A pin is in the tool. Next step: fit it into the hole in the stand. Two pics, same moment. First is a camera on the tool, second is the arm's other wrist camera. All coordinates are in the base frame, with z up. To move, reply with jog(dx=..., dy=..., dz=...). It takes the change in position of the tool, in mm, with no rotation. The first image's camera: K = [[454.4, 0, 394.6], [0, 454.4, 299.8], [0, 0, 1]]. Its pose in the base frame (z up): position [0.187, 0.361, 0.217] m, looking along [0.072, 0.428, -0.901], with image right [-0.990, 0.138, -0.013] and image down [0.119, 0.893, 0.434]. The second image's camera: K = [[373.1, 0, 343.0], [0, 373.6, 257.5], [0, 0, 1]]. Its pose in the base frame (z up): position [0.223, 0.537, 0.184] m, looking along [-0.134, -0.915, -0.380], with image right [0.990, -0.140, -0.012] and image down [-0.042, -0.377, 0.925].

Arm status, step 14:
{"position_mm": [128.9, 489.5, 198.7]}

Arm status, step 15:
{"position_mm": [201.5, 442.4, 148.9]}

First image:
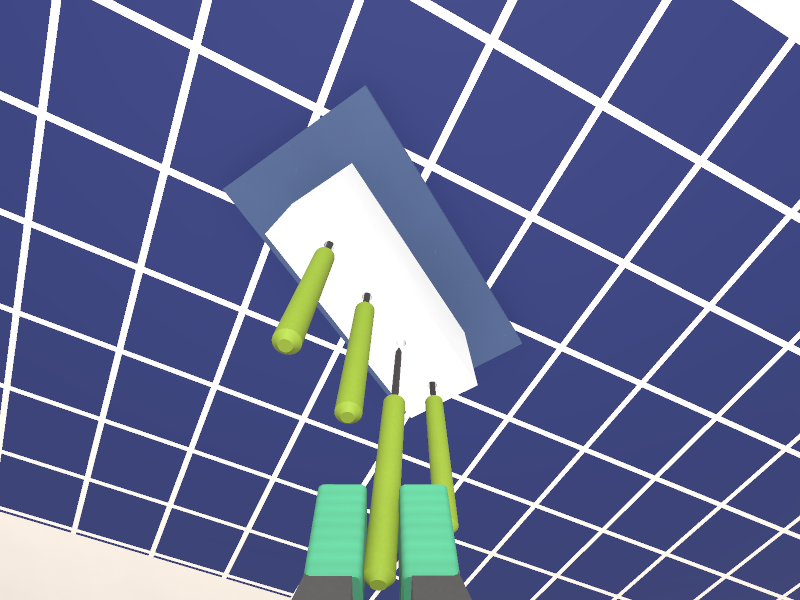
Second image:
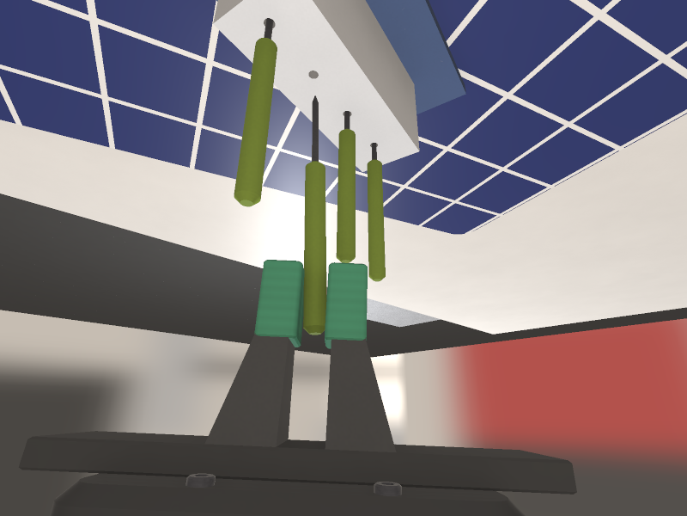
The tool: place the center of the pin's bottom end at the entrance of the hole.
jog(dx=-0.4, dy=2.5, dz=-7.0)

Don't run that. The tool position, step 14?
[128.9, 489.5, 198.7]
